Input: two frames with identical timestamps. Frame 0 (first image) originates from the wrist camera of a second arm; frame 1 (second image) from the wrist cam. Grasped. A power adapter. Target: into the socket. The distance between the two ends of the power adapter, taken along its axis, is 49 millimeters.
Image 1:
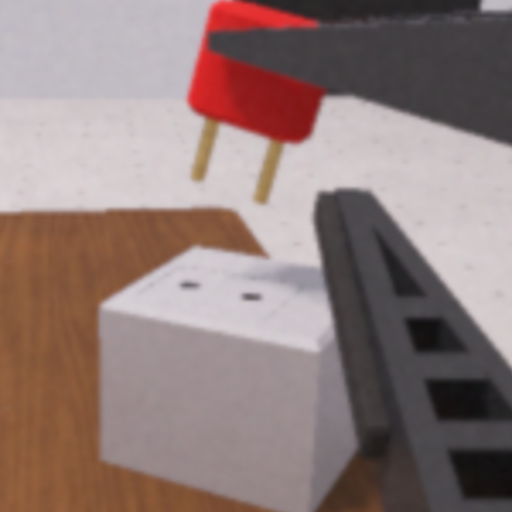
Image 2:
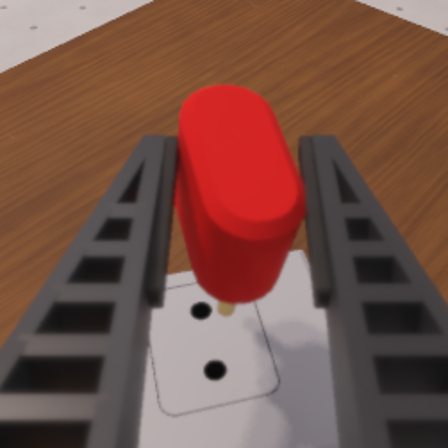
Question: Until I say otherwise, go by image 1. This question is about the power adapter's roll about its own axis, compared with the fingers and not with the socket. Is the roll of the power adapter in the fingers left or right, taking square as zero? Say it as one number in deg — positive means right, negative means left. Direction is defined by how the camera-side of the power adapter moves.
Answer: 16

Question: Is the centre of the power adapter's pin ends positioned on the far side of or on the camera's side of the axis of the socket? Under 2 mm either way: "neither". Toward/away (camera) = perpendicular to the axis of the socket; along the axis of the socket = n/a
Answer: far side

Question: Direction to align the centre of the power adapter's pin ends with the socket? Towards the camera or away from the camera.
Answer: towards

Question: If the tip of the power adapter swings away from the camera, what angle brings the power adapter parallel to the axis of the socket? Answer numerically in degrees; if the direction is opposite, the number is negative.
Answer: 0

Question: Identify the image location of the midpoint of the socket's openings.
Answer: x=220, y=290

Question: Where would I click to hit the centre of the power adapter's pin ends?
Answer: x=227, y=191

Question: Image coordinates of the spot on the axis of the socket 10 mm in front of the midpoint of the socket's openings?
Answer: x=221, y=257

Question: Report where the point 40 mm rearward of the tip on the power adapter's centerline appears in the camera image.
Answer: x=268, y=47

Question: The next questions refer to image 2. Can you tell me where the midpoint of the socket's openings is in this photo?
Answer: x=207, y=339

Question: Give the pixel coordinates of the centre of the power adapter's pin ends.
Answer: x=215, y=272

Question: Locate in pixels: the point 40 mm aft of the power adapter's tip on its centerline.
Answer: x=236, y=176

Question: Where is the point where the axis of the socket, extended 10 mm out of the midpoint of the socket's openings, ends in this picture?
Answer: x=206, y=318

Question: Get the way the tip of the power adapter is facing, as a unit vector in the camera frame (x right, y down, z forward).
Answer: [-0.13, 0.58, 0.80]

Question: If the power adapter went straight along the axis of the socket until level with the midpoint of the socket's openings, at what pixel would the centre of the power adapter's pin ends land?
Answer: x=217, y=337

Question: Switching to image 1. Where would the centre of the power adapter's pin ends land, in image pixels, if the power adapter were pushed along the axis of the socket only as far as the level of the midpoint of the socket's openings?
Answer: x=224, y=287

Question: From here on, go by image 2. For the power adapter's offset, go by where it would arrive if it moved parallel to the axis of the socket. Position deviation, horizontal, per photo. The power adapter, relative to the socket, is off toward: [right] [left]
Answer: Right

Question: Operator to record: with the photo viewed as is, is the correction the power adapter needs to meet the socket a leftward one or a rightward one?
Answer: Leftward

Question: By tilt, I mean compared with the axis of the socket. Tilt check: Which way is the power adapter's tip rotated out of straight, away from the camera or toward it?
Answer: The tip is rotated 11° away from the camera.

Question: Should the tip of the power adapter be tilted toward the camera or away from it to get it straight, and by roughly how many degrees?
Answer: Toward the camera, 11°
